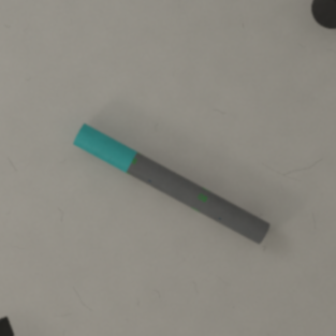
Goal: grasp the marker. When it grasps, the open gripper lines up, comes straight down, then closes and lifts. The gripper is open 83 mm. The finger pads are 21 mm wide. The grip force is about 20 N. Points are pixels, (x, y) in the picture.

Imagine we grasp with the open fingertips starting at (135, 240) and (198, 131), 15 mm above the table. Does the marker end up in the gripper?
No.
